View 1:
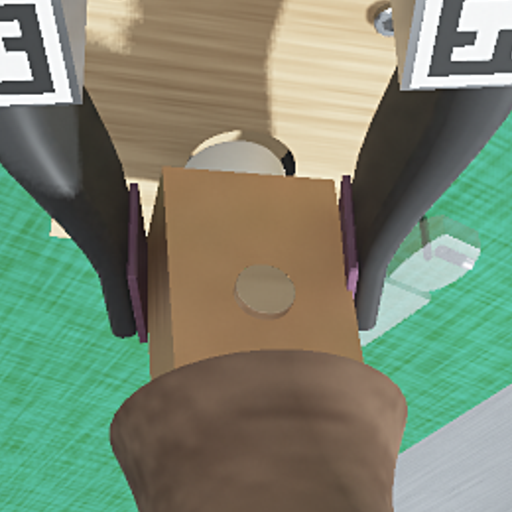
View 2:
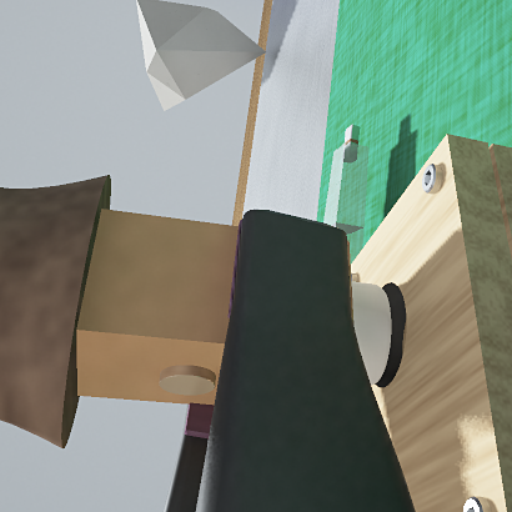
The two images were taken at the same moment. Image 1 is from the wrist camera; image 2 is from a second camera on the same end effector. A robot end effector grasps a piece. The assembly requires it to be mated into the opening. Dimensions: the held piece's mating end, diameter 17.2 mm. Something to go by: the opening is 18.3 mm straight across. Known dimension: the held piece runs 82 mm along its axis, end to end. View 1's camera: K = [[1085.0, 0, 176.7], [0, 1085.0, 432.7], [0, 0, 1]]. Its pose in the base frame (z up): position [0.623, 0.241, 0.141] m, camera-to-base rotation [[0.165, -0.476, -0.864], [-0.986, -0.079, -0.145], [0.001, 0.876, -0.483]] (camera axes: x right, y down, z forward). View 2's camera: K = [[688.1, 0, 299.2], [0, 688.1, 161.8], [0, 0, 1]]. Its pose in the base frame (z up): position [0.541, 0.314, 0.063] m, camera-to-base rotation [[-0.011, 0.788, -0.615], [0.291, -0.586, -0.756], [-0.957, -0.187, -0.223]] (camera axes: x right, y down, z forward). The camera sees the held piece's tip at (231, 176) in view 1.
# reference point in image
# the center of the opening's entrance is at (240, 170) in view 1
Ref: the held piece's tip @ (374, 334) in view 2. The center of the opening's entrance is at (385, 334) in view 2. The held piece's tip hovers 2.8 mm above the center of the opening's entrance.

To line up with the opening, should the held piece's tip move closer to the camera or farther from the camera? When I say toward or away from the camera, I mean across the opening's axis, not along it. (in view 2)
Farther

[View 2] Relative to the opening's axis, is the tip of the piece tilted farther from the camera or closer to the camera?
Closer

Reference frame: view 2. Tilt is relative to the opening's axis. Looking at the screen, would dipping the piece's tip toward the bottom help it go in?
Yes

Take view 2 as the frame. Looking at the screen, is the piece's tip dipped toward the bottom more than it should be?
No

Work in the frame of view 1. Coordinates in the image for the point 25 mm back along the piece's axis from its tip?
(244, 300)

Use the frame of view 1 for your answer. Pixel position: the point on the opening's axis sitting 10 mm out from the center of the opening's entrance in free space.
(242, 217)

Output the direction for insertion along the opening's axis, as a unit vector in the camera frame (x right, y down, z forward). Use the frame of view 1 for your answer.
[0.00, -0.88, 0.48]

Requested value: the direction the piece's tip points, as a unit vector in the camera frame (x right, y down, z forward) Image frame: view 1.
[-0.05, -0.87, 0.49]

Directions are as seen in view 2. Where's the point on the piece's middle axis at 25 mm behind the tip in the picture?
(231, 320)

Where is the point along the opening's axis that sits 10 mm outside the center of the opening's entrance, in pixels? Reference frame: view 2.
(331, 326)

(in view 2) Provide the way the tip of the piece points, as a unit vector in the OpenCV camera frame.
[0.97, 0.15, 0.19]

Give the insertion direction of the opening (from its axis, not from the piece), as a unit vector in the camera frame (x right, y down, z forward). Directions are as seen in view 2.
[0.96, 0.19, 0.22]

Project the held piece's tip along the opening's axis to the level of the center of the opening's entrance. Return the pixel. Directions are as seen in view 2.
(389, 337)

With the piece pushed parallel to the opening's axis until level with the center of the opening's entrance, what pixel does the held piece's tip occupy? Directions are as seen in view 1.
(231, 163)
